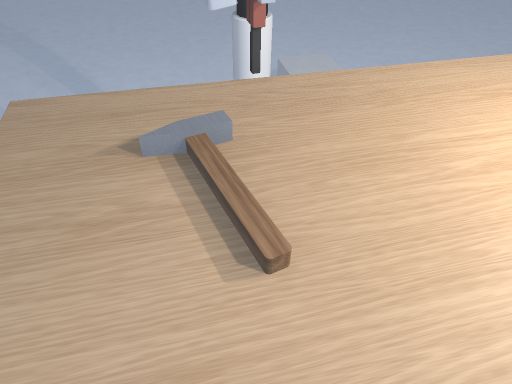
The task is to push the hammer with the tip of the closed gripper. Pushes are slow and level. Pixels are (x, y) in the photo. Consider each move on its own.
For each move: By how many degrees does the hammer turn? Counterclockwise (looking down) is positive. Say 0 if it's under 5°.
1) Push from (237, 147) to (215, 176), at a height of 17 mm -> -16
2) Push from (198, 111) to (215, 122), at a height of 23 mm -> -18
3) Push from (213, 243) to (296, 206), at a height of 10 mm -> 24
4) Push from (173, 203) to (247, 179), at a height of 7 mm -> 25
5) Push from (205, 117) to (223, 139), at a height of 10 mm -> -34
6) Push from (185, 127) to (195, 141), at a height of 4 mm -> 0
